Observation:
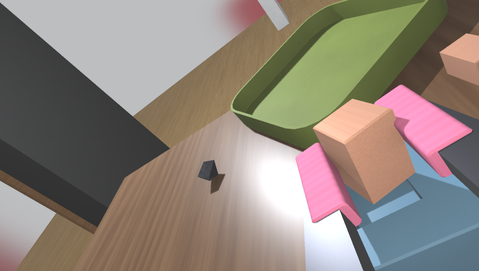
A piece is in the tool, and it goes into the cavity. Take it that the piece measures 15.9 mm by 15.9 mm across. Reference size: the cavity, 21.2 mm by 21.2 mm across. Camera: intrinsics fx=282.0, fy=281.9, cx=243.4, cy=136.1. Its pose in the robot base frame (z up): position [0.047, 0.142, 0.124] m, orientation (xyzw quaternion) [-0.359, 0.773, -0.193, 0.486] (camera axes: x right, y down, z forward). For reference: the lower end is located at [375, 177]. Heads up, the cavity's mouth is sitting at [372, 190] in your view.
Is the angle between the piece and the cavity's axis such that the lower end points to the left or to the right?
Left
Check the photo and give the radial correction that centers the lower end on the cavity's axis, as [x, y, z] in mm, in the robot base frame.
[1.1, 2.8, 0.0]
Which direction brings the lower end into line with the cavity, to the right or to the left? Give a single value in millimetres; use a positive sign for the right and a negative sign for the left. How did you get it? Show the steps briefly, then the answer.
Lower end at [375, 177], cavity at [372, 190]
Gap along the axis ≈ 4.6 mm
Pushed straight in, it lands at [381, 186]
Its miss has a component of 9.4 px to the right
Scale that way ≈ 3.18 px/mm
Offset = 9.4 / 3.18 = 3.0 mm
Final answer: -3.0
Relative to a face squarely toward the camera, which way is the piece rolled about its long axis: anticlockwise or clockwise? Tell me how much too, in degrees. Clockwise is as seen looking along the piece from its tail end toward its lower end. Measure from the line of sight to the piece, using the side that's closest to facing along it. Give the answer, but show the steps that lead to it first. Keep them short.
Across its lower end, its midline runs from [357, 191] to [393, 164]
Square to the camera, that would run from [352, 185] to [400, 169]
So it's rolled about 27° anticlockwise
Final answer: 27 degrees anticlockwise
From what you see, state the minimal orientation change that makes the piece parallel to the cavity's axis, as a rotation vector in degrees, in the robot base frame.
[-9, -3, 0]
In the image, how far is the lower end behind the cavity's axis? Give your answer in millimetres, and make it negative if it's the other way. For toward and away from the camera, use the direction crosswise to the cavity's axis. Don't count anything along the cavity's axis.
-0.3
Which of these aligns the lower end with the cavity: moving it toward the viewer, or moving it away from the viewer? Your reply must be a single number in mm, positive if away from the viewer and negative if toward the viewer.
0.3
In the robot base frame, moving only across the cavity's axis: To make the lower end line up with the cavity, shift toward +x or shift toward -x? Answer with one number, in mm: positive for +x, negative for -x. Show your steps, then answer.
Move to the right ≈ -3.0 mm, along [-0.25, -0.97, 0.00]
Move away from the viewer ≈ 0.3 mm, along [0.97, -0.25, 0.00]
x: -3.0 × -0.25 + 0.3 × 0.97 = 1.0 mm
Final answer: 1.0
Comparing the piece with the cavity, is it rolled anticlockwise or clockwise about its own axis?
Anticlockwise
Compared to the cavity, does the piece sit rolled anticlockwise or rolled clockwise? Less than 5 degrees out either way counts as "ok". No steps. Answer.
Anticlockwise
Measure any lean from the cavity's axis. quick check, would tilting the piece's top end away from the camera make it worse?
yes
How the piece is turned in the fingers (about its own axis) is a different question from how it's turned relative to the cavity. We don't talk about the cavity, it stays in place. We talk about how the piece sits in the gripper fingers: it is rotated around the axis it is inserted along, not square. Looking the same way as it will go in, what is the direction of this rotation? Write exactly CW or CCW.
CCW
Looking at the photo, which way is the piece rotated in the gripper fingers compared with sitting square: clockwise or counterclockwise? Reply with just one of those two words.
counterclockwise
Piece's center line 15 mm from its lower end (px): [359, 142]
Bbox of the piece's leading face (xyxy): [343, 156, 413, 203]
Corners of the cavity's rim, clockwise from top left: [334, 183], [387, 154], [422, 198], [355, 230]
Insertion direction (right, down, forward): [0.61, 0.65, 0.45]
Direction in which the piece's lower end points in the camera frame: [0.51, 0.76, 0.40]
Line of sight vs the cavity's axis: 40 degrees
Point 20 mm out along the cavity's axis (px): [345, 152]
